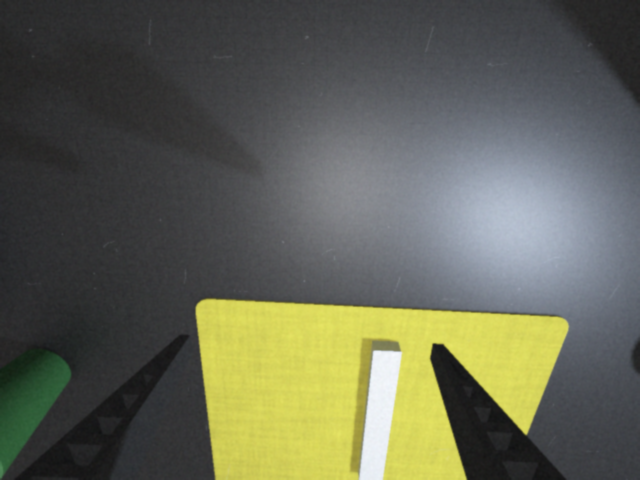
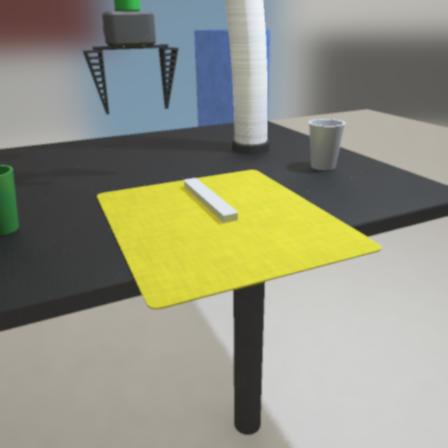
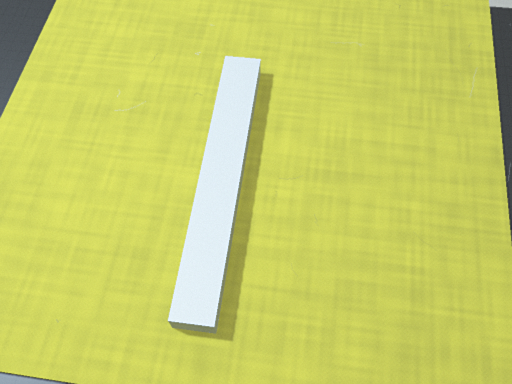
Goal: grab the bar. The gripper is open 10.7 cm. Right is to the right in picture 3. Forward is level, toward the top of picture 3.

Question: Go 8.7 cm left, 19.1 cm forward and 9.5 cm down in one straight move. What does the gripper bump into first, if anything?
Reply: Nothing
